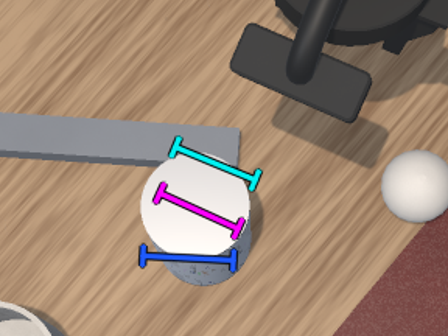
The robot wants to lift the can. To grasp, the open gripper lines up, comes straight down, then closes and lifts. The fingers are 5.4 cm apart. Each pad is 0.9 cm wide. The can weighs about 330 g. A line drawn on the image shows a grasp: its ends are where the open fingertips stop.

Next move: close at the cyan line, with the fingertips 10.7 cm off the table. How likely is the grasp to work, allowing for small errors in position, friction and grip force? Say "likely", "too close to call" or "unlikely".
unlikely
